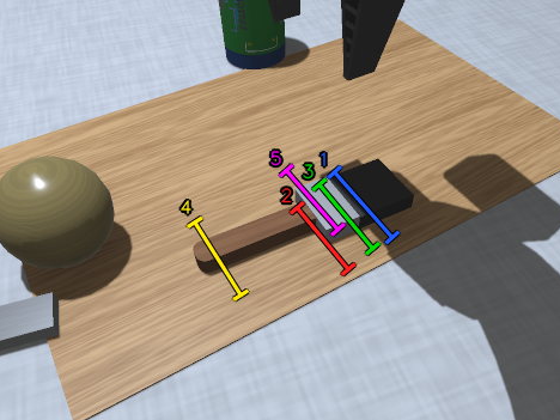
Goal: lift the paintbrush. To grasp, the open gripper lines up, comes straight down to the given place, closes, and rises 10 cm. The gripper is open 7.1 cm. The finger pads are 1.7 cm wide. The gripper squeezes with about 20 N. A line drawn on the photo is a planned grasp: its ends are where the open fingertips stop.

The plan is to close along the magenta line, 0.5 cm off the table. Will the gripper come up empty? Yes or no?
Yes
